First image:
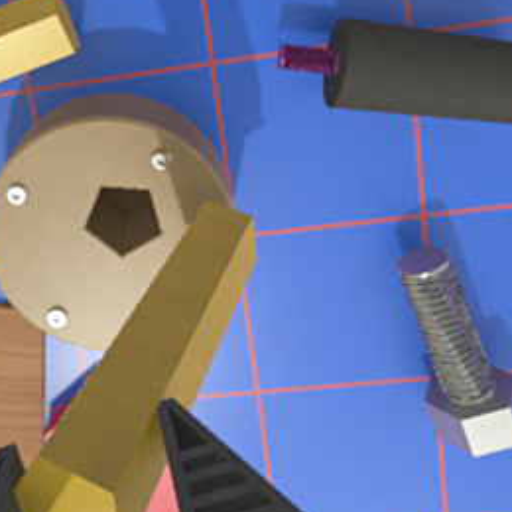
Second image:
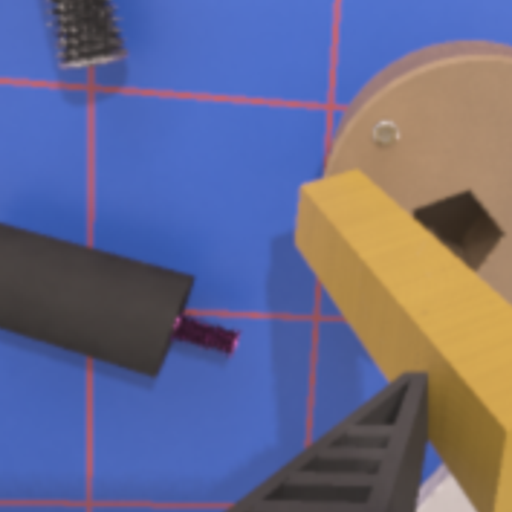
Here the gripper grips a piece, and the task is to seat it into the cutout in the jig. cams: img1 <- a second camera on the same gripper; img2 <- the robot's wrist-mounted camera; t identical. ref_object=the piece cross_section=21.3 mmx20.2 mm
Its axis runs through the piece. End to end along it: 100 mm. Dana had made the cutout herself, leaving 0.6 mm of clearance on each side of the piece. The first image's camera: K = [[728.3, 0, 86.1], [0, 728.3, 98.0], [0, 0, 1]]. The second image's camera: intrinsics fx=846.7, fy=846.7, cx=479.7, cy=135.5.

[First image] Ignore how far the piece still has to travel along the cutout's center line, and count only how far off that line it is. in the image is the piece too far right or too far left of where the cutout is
too far right
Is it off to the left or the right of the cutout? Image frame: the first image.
right
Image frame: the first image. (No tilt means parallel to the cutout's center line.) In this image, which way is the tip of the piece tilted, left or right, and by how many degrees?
Right, 18 degrees
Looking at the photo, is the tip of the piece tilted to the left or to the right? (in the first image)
To the right.
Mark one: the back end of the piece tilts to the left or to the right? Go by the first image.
left
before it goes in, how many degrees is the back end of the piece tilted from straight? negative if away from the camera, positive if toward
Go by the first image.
-3°
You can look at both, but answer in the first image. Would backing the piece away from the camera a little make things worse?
Yes
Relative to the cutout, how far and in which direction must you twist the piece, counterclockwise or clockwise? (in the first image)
Twist it 9° counterclockwise.
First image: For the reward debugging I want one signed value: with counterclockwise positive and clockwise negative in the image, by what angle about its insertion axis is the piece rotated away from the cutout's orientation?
-9°
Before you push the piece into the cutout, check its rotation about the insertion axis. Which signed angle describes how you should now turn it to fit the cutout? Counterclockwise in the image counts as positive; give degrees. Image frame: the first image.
+9°
